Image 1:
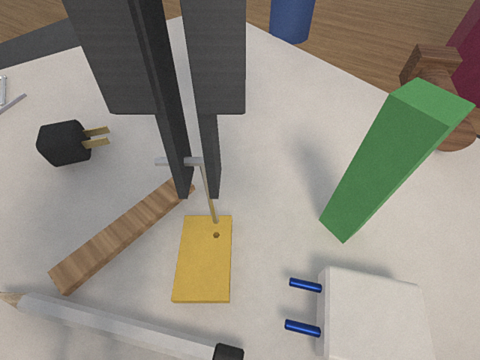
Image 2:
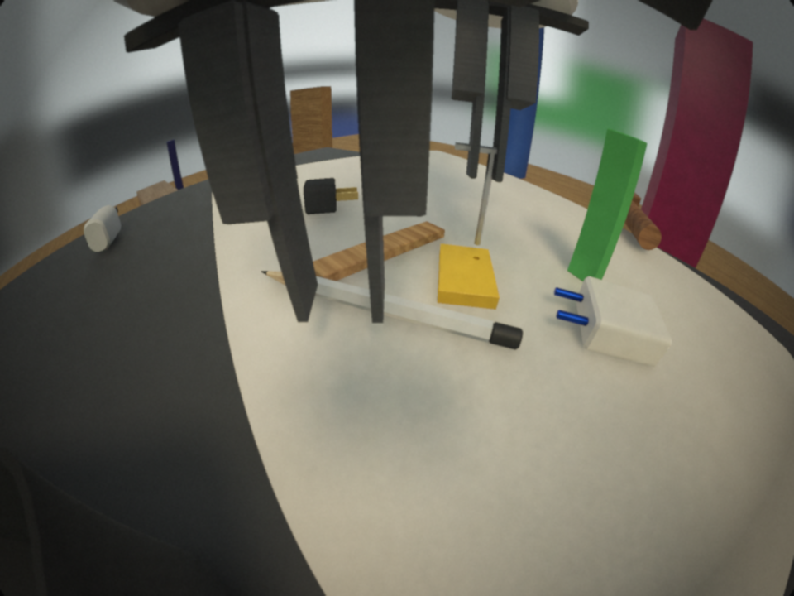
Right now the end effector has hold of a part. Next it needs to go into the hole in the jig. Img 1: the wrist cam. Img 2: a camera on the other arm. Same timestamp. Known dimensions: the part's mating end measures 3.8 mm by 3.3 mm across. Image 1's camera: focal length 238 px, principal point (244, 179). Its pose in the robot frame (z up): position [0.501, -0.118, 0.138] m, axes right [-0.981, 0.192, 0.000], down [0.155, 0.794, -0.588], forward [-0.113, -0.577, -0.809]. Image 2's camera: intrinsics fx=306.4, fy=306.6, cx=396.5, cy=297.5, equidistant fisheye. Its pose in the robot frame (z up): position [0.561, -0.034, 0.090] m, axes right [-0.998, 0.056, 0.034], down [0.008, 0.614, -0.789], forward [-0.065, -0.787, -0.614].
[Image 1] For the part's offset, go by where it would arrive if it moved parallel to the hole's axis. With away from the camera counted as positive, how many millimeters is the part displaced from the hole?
5.6 mm
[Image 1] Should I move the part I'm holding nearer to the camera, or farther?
I should move it nearer.
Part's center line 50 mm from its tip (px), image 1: (204, 166)
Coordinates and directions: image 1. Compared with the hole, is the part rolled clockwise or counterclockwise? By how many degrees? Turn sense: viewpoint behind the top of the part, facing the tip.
Unclear from this view: somewhere between 33 degrees clockwise and 5 degrees counterclockwise. A closer look or another angle would help.
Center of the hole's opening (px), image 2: (476, 258)
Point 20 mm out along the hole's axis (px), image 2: (482, 225)
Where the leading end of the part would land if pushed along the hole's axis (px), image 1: (216, 225)
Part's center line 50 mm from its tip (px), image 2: (491, 157)
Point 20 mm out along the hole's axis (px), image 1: (212, 219)
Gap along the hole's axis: 5.7 mm
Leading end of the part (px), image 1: (216, 221)
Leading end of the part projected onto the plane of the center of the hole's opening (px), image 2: (475, 253)
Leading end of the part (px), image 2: (477, 244)
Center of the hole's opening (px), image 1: (216, 235)
